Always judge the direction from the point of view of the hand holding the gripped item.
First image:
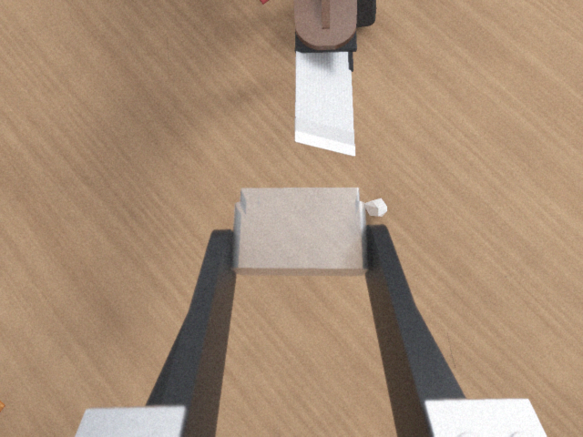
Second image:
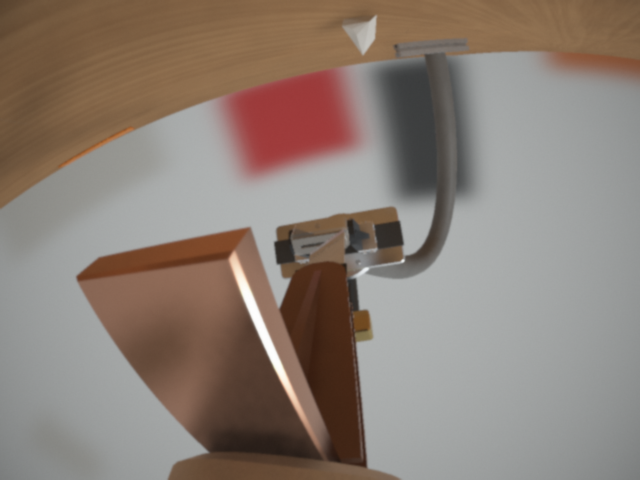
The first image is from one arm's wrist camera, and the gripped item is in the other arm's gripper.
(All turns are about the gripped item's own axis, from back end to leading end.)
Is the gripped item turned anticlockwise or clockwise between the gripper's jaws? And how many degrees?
anticlockwise, 28°

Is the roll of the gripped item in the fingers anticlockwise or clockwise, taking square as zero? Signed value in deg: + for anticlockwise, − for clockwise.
28
